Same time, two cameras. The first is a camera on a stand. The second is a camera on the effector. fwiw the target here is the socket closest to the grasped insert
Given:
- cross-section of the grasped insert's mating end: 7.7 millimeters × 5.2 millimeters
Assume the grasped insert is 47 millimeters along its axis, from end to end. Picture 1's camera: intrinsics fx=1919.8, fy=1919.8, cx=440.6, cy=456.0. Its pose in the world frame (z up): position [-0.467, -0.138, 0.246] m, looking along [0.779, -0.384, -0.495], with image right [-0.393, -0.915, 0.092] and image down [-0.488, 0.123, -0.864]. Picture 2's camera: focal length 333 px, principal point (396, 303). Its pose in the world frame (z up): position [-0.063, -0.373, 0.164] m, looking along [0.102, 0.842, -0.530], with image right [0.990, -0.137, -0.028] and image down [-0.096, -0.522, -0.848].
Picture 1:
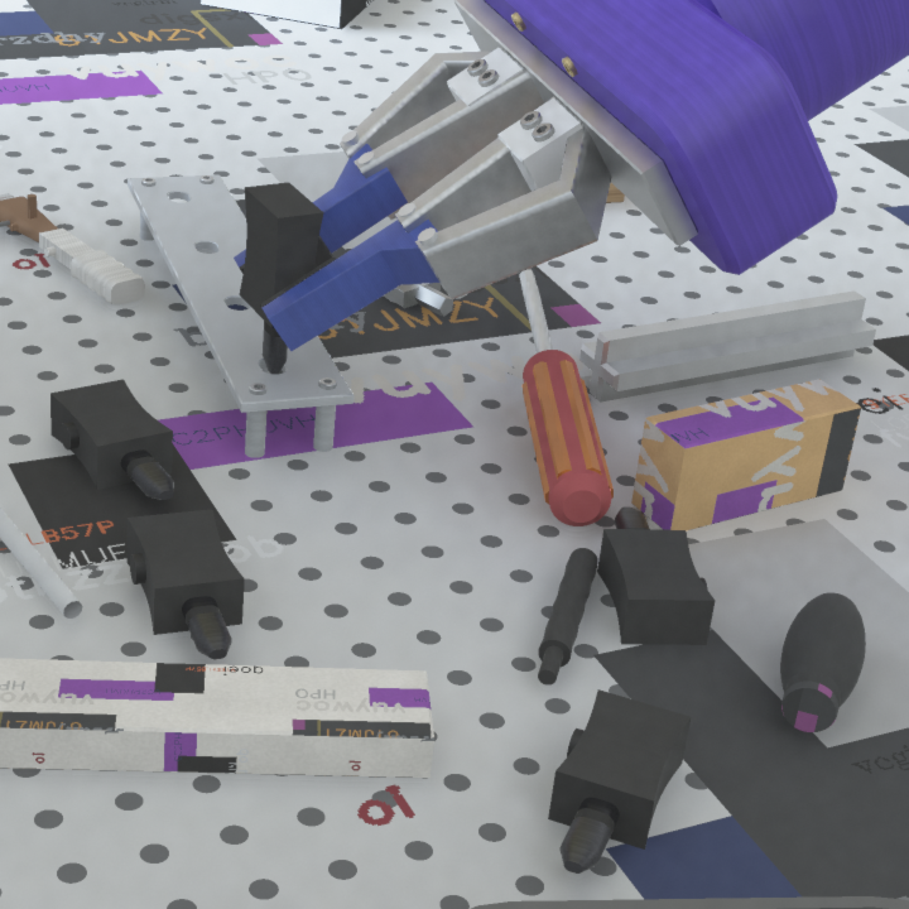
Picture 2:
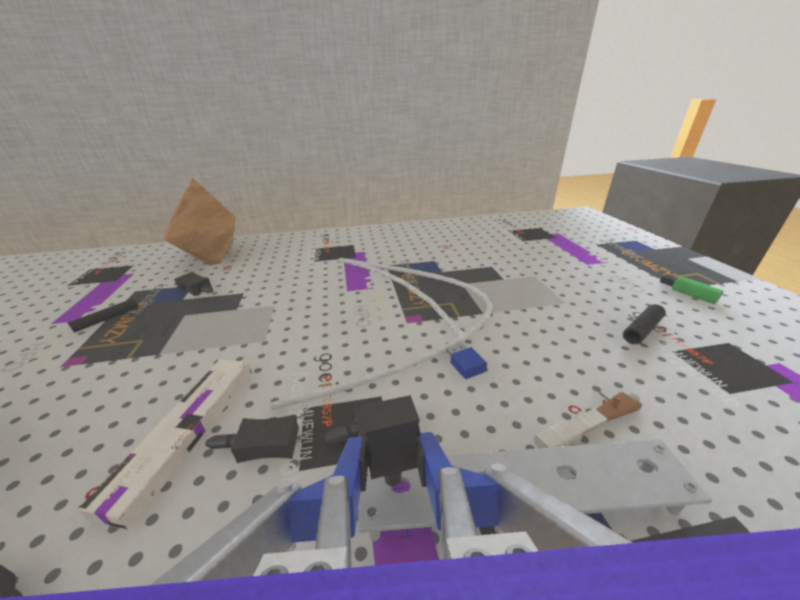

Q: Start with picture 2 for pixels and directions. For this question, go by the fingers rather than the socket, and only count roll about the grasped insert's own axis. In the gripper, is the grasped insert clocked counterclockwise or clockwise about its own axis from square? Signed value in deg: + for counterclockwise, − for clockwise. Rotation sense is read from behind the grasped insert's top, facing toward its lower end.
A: 10

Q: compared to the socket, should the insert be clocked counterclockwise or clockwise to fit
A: clockwise

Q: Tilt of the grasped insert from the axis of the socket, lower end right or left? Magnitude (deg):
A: 0°

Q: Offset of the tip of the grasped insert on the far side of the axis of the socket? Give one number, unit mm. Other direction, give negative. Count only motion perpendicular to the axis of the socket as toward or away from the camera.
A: 0.5

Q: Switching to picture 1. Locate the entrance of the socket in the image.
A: (272, 365)

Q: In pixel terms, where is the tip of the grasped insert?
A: (273, 371)

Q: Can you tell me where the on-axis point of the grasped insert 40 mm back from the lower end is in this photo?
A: (282, 226)

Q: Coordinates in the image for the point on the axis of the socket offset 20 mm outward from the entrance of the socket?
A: (276, 295)

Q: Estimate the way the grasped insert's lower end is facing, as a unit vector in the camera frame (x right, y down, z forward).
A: [-0.09, 0.86, 0.49]

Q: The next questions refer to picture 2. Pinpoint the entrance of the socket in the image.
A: (400, 484)

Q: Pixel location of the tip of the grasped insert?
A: (393, 484)

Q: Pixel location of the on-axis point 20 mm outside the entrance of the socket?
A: (399, 457)

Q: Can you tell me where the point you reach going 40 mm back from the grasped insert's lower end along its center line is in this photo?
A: (390, 425)

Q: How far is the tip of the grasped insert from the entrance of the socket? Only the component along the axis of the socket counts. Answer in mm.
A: 0.2 mm

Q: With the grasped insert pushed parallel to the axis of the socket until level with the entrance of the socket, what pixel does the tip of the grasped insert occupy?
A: (393, 484)

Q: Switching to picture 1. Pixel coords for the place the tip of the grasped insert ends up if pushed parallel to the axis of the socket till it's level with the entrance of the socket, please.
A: (273, 371)

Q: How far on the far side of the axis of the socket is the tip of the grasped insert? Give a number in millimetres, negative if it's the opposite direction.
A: -3.3

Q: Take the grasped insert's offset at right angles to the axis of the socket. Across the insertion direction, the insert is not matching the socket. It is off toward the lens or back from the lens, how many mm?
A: Toward the lens, 3.3 mm.
